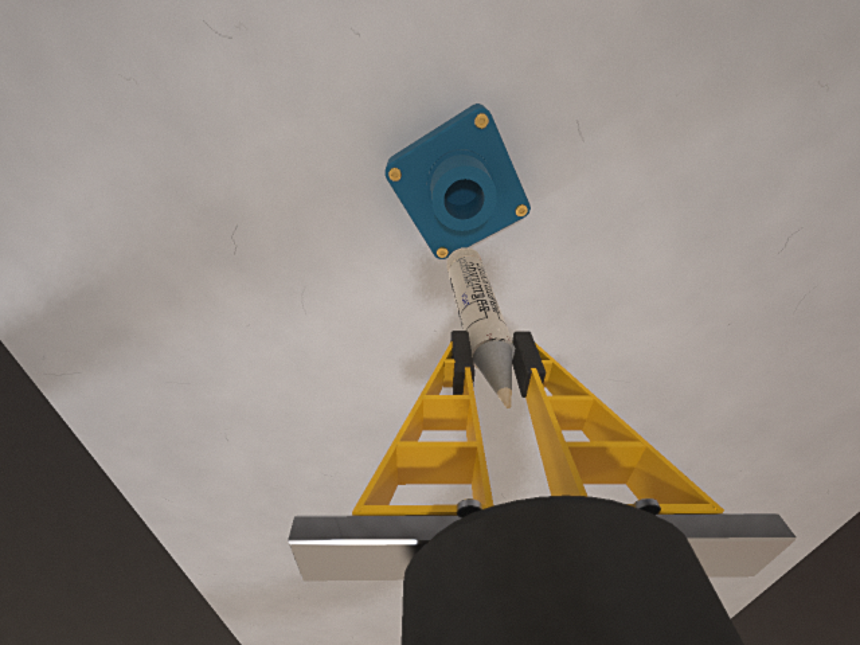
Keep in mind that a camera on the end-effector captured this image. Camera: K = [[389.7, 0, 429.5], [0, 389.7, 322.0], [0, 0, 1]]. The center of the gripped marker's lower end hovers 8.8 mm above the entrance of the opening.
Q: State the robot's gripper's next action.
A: Swing the gripped marker's back end 3 degrees left and 7 degrees towards the camera, pivoting on its leading end. Move the gripped marker 6.9 mm right and 26.9 mm towards the camera. Then push it straight in.
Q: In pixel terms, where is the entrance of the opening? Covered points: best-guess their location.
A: (464,199)
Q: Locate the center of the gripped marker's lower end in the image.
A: (463,261)
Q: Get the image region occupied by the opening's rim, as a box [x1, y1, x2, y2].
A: [444, 179, 484, 219]
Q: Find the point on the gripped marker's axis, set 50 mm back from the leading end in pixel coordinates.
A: (484,329)
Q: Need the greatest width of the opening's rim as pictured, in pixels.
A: 42 px
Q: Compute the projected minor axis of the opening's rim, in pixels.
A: 39 px
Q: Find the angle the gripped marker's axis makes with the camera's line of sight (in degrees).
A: 34 degrees
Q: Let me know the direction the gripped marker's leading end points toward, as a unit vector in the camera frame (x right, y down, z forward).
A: [-0.10, -0.65, 0.75]
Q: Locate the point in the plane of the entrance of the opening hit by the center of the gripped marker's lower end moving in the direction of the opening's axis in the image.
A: (461,254)
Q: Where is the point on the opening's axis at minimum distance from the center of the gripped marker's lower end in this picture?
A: (465,206)
